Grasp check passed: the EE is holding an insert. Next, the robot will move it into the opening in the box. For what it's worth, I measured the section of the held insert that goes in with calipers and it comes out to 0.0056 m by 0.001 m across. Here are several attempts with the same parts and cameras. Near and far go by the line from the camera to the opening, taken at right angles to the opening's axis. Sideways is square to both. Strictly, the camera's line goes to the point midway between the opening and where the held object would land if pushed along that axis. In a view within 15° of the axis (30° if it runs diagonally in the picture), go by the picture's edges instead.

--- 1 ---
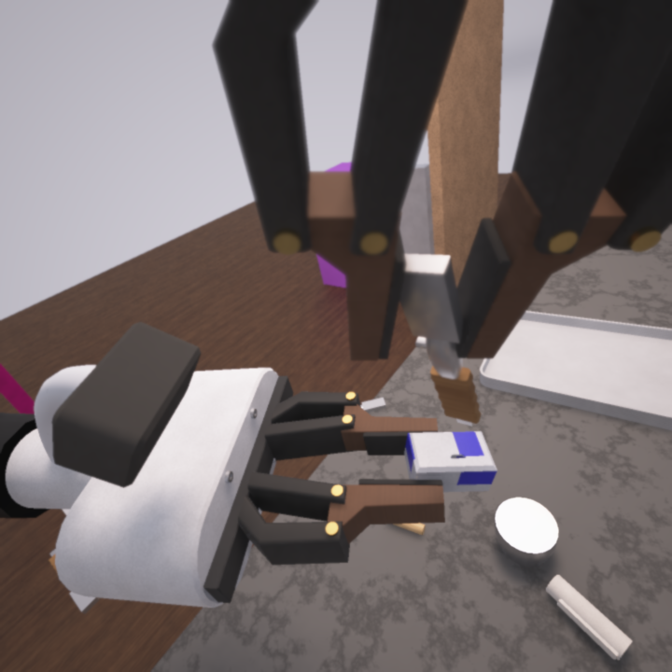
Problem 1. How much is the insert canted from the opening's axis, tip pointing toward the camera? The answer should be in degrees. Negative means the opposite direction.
-23
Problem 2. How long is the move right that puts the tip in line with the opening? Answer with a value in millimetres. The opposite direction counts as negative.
1.1
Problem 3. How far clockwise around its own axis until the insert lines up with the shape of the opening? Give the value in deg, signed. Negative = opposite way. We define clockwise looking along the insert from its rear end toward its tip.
-30
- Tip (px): [465, 423]

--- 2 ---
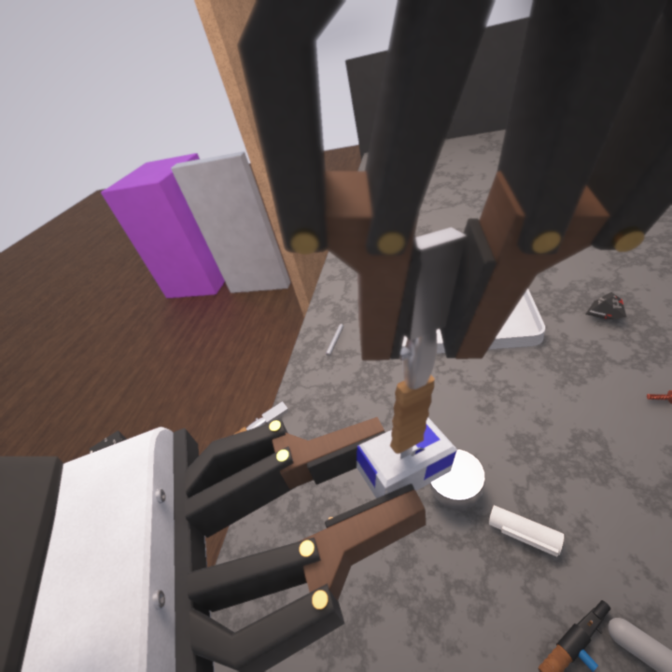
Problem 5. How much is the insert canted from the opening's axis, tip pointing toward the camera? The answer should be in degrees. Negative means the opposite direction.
-2
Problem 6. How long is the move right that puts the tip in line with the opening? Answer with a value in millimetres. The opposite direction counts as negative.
4.1
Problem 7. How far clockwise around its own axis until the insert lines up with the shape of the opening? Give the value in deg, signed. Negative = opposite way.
1
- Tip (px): [405, 455]

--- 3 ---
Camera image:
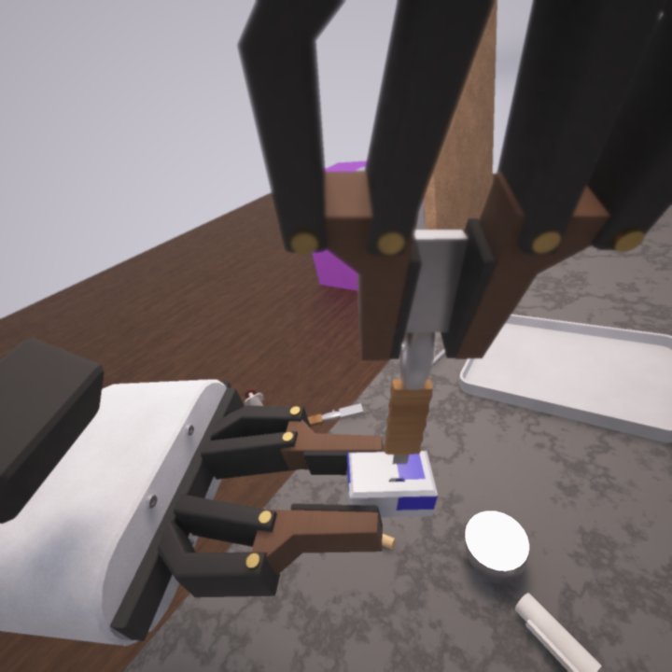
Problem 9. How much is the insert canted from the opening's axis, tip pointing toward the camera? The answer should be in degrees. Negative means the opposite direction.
0
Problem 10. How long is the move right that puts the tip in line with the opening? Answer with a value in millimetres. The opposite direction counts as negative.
0.0
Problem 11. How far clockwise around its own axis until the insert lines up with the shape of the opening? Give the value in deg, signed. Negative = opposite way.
0
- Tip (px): [399, 463]

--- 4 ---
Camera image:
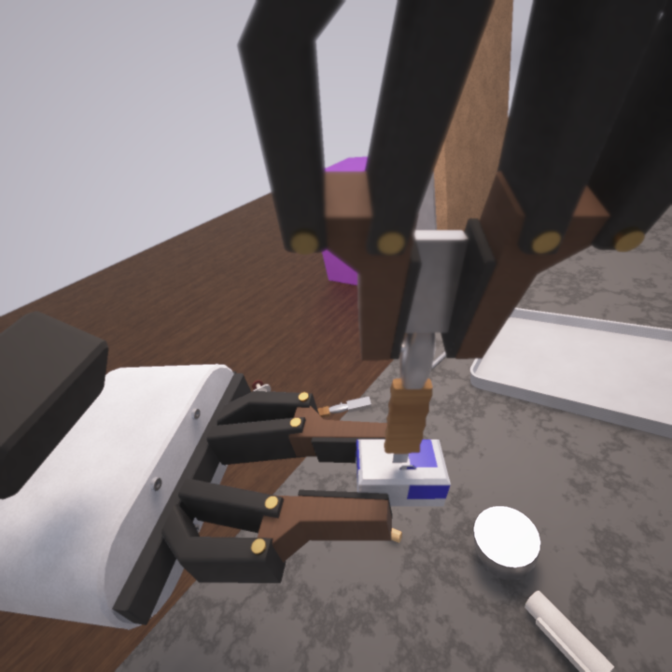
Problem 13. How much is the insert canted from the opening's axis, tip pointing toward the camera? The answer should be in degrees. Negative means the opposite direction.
0
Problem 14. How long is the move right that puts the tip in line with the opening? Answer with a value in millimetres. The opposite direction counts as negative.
3.3
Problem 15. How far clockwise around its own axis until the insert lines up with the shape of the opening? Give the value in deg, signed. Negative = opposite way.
1
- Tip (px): [399, 462]

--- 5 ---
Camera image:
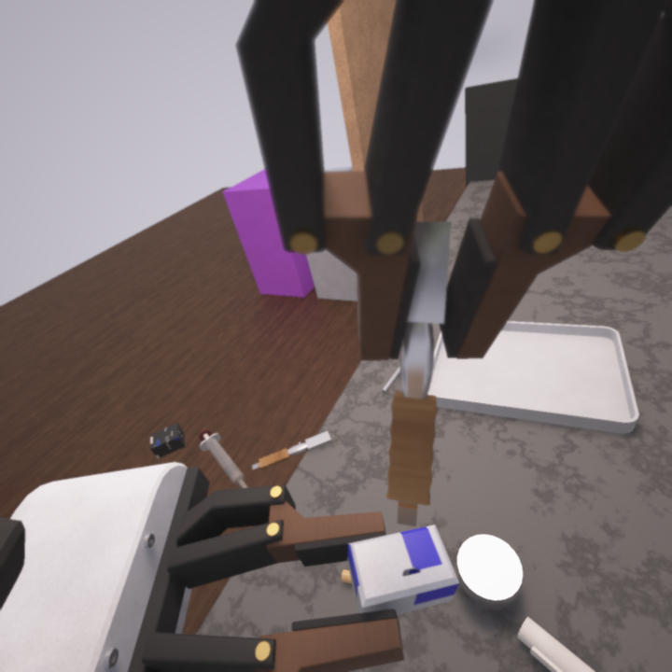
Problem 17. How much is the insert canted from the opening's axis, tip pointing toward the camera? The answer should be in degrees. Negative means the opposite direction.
26
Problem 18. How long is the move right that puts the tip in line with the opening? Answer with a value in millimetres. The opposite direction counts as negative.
4.6
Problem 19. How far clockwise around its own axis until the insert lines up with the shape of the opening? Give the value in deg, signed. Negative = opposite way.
-26
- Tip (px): [406, 524]
